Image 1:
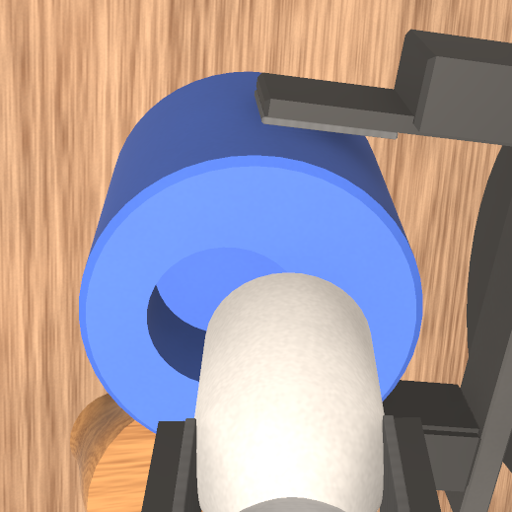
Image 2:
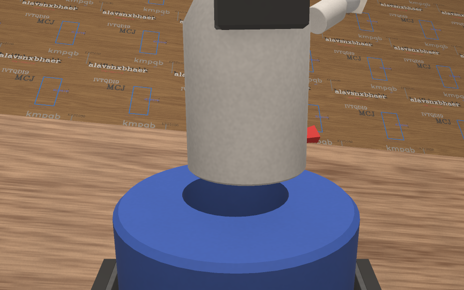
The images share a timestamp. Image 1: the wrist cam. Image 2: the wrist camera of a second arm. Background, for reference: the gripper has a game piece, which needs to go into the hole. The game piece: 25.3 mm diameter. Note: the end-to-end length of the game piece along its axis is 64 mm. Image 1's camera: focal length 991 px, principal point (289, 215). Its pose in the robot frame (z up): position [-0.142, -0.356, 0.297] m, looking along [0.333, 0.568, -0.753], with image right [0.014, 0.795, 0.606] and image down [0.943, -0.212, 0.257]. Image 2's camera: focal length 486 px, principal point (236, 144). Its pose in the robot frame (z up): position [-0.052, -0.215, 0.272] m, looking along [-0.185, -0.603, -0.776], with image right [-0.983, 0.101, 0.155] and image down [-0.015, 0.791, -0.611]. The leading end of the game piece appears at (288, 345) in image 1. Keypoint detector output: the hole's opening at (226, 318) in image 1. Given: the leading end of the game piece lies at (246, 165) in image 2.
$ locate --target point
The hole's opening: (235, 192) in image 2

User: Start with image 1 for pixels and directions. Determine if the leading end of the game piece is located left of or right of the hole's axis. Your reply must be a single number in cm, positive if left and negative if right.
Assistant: -0.95

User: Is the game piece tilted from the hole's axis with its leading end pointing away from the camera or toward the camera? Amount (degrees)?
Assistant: 0°

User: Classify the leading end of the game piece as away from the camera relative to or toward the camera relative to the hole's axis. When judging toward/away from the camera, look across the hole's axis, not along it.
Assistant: Toward

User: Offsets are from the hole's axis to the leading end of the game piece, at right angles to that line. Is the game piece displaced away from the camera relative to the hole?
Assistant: No

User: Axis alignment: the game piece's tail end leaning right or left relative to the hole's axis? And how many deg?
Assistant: 3° left

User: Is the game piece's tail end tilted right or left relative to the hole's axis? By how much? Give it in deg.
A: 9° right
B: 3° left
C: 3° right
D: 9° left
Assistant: B
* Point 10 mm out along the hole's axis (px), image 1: (226, 351)
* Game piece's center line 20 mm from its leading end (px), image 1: (289, 423)
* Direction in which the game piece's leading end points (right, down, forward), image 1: [-0.01, -0.40, 0.92]
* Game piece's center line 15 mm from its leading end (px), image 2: (246, 97)
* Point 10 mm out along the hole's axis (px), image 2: (235, 153)
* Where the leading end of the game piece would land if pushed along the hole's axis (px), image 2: (246, 209)
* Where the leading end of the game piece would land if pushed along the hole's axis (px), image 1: (284, 312)

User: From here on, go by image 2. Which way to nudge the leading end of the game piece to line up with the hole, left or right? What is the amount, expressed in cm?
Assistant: 0.25 cm left

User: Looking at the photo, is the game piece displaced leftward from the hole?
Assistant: No
